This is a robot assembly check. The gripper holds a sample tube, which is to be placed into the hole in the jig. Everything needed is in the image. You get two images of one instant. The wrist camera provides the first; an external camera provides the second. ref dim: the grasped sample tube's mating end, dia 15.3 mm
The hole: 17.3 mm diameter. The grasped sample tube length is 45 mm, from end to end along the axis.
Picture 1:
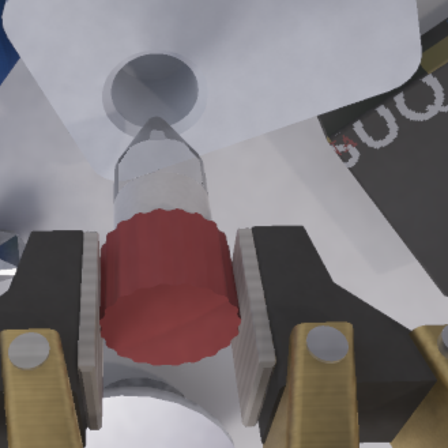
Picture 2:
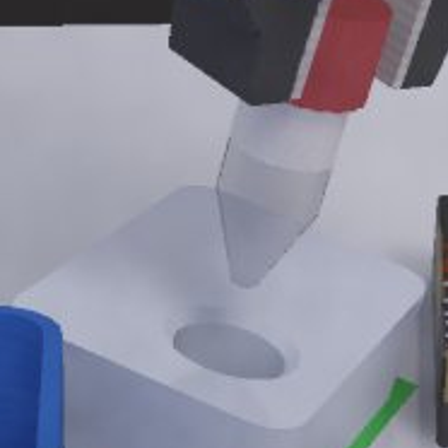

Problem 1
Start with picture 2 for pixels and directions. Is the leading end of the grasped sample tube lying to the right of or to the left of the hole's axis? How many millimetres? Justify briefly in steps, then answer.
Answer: Tip at (243, 282), hole at (232, 342)
Gap along the axis ≈ 9.9 mm
Pushed straight in, it lands at (227, 339)
Its miss has a component of 5.5 px to the left
Scale that way ≈ 6.75 px/mm
Offset = 5.5 / 6.75 = 0.8 mm
Answer: Left, 0.8 mm
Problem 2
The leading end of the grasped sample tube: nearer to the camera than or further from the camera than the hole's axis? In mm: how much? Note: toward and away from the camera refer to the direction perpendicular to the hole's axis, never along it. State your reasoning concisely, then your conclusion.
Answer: Picture 2: tip at (243, 282), hole at (232, 342)
Picture 1: tip at (155, 125), hole at (155, 98)
Let g be the gap along the axis, d the offset away from picture 2's camera, and s the offset to the right in picture 2
s ≈ -0.8 mm
In picture 2 it looks 8.9 mm out along the axis: 0.89 g + 0.46 d = 8.9
In picture 1 it looks -0.2 mm across the axis (right is positive): 0.82 d + 0.58 s = -0.2
Solving: g = 9.8 mm, d = 0.3 mm
Answer: Further, 0.3 mm
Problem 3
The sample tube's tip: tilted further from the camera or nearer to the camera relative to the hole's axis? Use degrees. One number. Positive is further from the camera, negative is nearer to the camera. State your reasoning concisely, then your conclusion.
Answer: If it were straight, the sample tube would be seen about 64° from end-on
It's seen about 64° from end-on
Its back end leans 64 - 64 = 0°
Answer: 0
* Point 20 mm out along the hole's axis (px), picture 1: (159, 164)
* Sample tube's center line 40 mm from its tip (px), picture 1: (167, 298)
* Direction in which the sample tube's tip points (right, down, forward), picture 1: [-0.02, -0.73, 0.68]
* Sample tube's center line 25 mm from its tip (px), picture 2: (287, 127)
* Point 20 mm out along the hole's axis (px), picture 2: (266, 223)
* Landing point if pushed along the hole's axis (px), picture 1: (153, 94)
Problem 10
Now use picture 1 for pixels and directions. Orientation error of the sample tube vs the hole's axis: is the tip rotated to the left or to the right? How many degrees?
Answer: 0°
